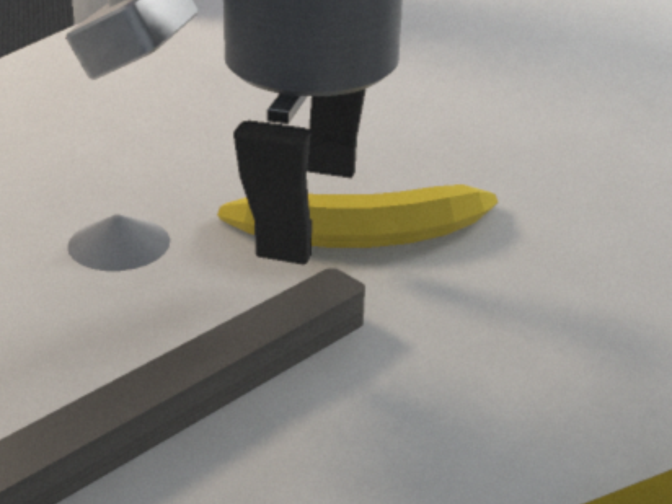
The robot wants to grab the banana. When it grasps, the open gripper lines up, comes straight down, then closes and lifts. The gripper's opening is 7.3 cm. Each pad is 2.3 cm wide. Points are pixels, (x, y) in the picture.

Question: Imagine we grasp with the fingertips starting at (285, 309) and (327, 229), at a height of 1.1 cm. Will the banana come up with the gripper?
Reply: No
